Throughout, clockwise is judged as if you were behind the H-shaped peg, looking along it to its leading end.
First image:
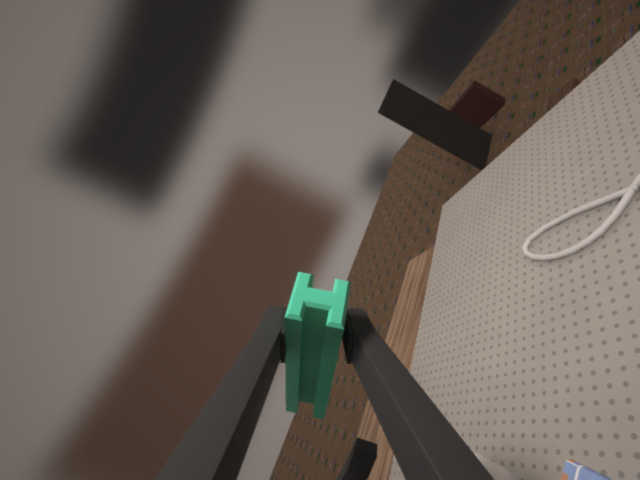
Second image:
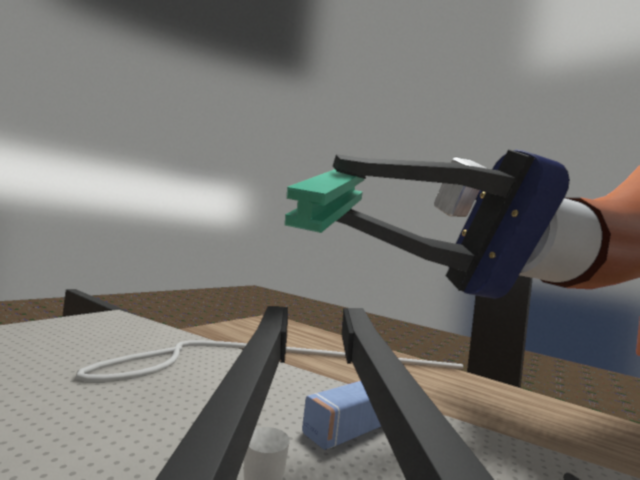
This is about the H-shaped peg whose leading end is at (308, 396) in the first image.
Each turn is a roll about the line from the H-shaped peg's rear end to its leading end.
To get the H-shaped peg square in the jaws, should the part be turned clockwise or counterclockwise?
counterclockwise
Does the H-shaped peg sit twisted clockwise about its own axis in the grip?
yes
